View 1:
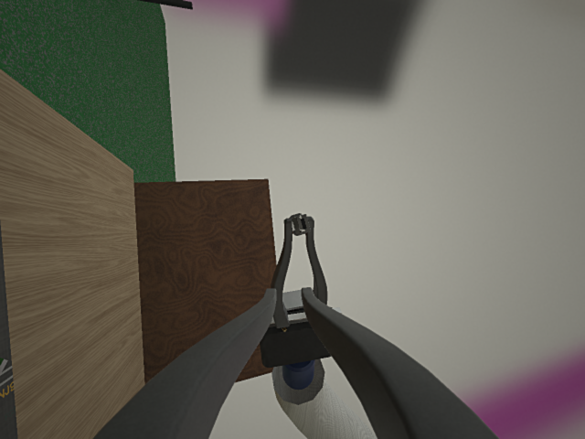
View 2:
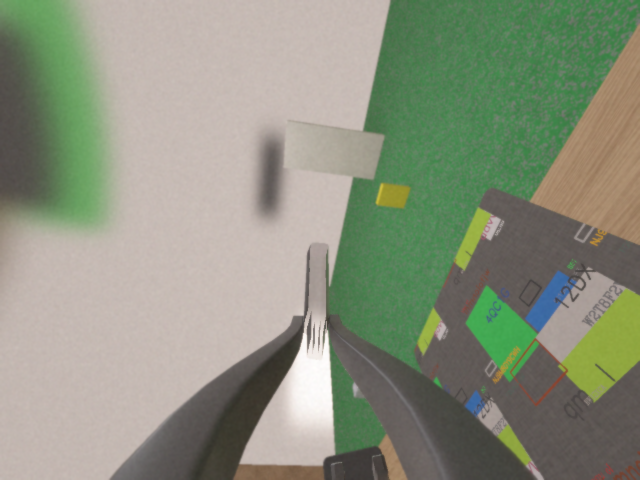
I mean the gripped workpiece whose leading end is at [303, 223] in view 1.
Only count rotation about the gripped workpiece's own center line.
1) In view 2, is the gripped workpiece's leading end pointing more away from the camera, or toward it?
away
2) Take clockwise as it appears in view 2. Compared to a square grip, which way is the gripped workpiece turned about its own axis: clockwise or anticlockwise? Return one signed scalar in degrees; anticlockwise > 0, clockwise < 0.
-10.8
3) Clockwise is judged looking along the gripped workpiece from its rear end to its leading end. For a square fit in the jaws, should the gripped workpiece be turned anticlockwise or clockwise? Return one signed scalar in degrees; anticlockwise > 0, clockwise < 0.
10.8
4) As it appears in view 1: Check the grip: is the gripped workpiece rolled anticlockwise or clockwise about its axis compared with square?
anticlockwise
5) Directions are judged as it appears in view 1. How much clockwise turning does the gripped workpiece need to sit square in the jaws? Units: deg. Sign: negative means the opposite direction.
10.8
